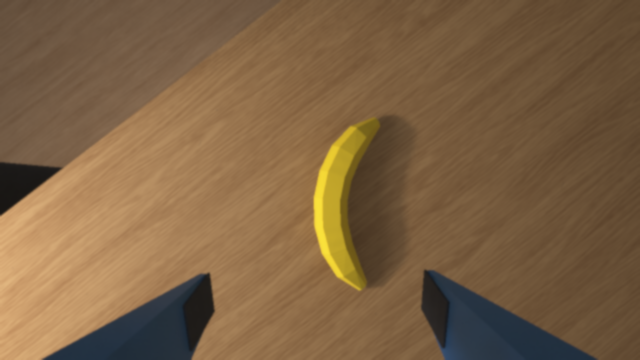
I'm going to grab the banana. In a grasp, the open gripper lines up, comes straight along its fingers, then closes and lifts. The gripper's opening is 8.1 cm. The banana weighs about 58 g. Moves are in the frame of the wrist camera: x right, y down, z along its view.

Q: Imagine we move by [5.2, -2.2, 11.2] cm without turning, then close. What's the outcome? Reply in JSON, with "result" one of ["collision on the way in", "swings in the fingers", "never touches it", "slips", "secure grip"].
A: {"result": "collision on the way in"}

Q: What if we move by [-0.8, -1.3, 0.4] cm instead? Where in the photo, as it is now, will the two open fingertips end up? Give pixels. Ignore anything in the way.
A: [198, 254] and [398, 251]

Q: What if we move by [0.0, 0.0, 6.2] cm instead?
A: [254, 248] and [382, 246]
